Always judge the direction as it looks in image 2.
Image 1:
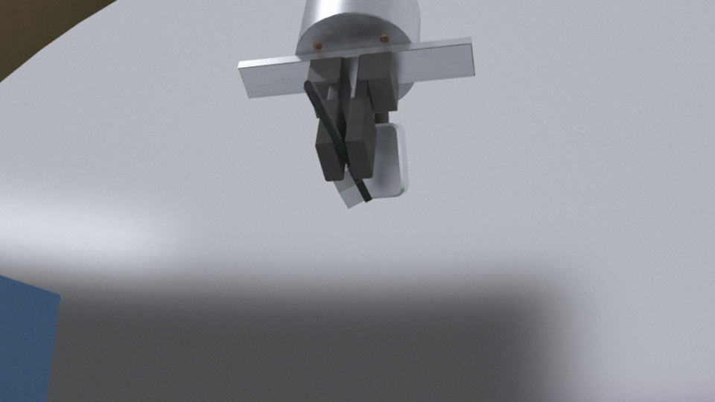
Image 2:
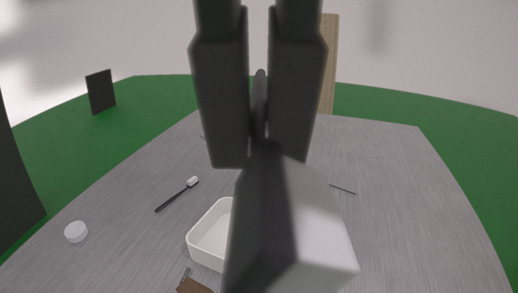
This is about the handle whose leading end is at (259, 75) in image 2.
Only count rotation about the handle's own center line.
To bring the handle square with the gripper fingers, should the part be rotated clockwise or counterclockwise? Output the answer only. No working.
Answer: counterclockwise
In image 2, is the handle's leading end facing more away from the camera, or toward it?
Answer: away
